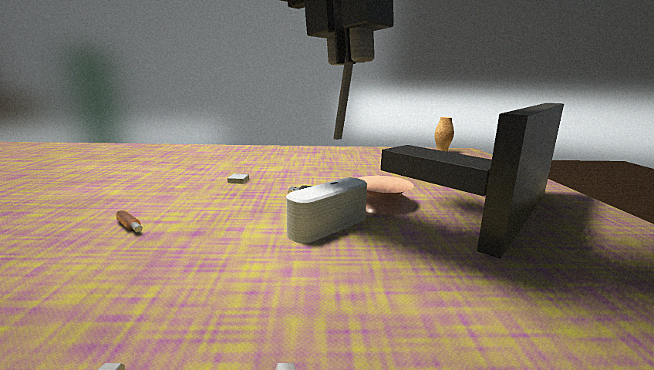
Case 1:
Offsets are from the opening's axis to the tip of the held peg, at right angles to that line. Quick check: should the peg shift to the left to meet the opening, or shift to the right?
It should shift to the left.
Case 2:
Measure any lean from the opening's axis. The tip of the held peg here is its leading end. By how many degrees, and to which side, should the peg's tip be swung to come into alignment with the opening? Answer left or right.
7 degrees, right
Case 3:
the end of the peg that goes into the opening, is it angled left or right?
left
